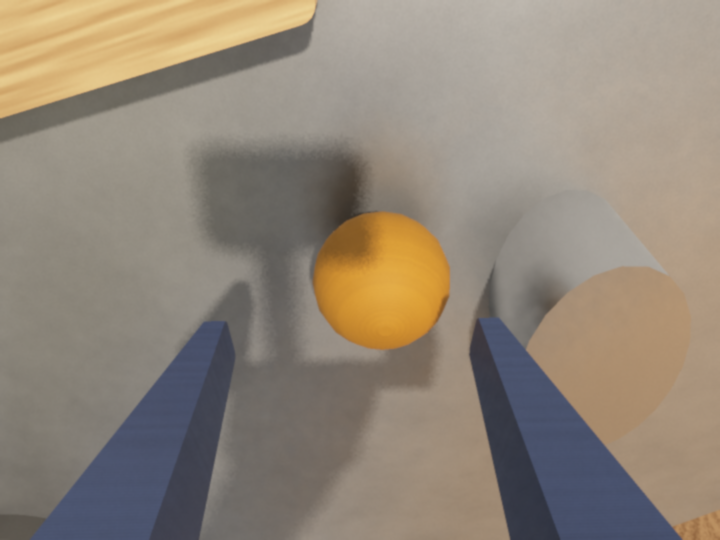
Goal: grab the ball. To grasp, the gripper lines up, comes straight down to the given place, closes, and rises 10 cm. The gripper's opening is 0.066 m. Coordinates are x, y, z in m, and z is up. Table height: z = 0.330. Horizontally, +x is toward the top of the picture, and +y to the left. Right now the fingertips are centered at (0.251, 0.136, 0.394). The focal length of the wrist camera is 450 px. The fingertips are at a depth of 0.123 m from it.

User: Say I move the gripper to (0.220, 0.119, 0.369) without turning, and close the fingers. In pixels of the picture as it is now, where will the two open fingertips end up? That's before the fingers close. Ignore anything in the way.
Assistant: (310, 340) and (492, 337)

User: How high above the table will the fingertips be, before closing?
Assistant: 0.039 m

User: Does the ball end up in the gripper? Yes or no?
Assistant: No

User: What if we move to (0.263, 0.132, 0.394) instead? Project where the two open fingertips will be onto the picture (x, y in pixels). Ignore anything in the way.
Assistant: (240, 305) and (498, 302)

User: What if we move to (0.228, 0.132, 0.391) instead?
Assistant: (260, 379) and (472, 376)

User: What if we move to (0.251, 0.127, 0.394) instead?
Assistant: (264, 337) and (505, 333)
